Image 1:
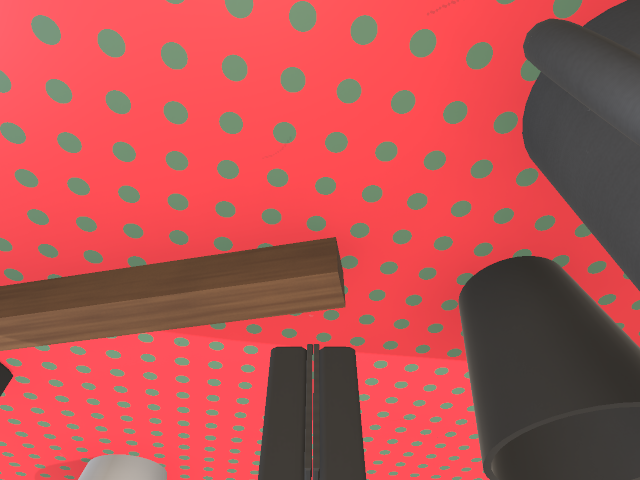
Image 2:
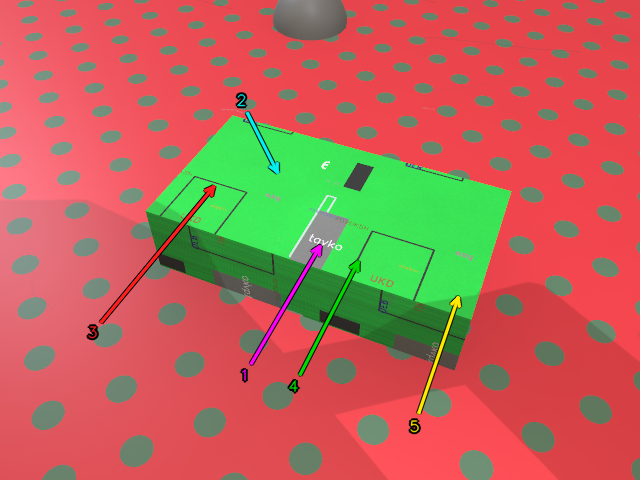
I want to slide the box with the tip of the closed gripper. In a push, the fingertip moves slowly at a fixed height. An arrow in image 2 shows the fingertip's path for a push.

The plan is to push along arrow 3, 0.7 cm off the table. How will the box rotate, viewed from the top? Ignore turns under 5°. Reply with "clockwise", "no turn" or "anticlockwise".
clockwise
